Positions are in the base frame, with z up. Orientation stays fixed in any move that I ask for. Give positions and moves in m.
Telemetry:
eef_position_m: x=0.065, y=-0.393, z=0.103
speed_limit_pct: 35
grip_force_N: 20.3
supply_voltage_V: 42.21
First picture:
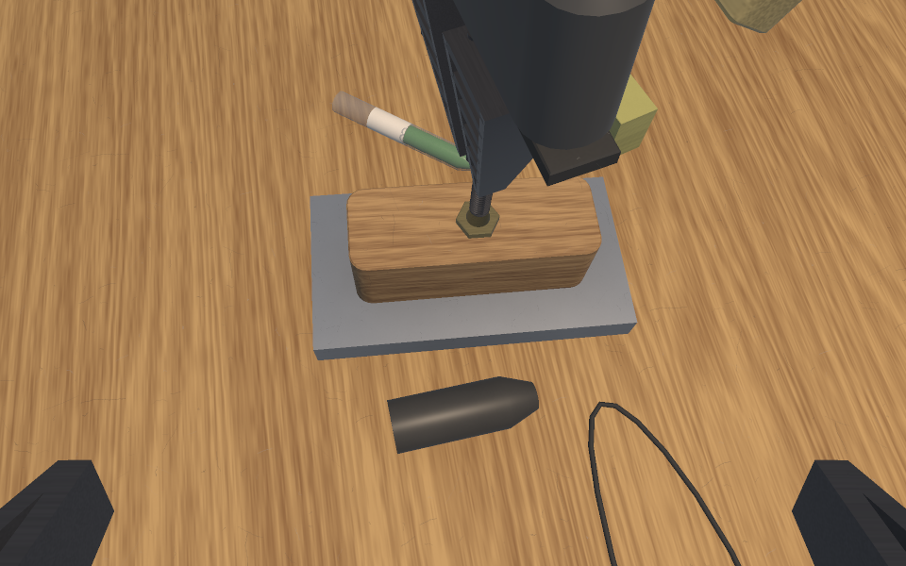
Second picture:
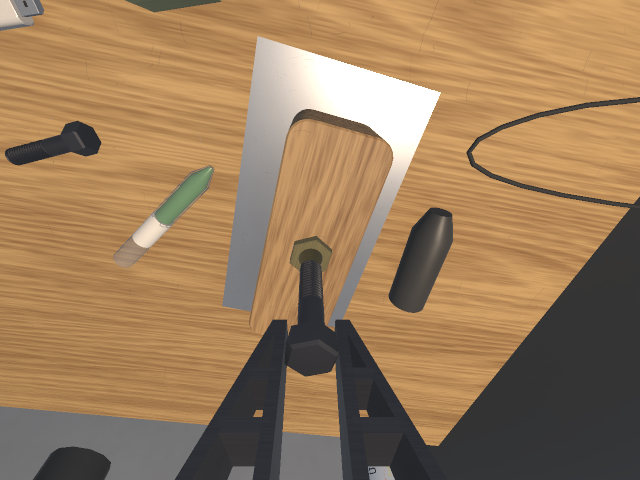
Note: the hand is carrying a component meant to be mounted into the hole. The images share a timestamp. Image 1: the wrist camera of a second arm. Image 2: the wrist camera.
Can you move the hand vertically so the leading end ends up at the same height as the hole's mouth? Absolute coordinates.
x=0.065, y=-0.393, z=0.095
